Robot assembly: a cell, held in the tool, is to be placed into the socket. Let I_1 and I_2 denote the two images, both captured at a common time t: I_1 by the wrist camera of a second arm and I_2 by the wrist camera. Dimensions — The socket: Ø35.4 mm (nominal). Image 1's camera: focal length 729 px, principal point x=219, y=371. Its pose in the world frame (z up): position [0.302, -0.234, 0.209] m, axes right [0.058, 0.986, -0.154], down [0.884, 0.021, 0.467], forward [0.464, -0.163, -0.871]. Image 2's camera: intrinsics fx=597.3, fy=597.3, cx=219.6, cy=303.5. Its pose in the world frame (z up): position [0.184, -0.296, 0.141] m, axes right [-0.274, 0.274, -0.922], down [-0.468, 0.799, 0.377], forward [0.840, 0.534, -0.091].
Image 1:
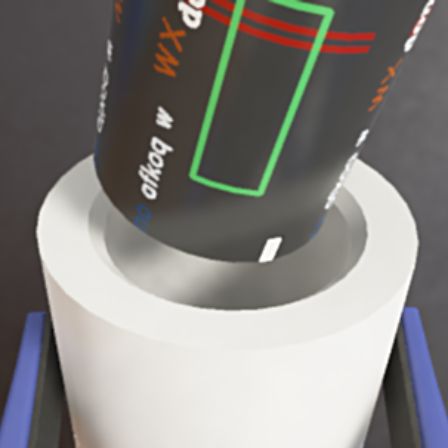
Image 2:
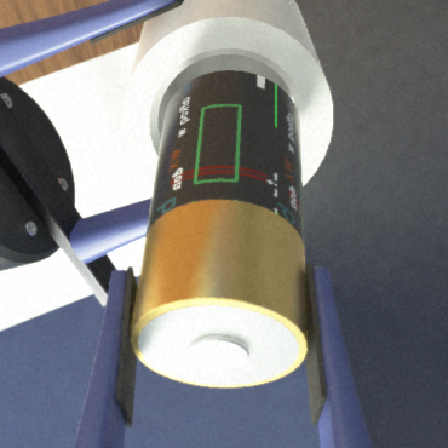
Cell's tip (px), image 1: x=214, y=172
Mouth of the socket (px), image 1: x=228, y=217
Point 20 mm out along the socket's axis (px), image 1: x=234, y=79
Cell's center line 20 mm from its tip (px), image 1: x=254, y=41
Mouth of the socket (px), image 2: x=227, y=128
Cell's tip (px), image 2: x=231, y=129
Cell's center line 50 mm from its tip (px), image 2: x=221, y=300
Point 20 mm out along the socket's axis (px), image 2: x=229, y=167
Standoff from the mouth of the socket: 6.0 mm
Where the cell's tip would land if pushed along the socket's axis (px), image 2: x=231, y=118
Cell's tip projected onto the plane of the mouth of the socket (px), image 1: x=213, y=209
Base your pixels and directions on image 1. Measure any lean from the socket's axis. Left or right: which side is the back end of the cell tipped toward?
Right
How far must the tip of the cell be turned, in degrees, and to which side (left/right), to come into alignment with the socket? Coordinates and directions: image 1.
12 degrees, right
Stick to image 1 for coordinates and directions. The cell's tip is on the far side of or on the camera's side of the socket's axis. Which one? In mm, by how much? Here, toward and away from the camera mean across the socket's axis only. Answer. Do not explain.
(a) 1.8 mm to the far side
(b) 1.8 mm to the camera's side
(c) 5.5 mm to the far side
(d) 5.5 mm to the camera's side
a
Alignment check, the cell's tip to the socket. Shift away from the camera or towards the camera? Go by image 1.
Towards
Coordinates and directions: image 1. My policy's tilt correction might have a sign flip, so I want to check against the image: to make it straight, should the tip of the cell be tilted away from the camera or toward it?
The tip should be tilted toward the camera.
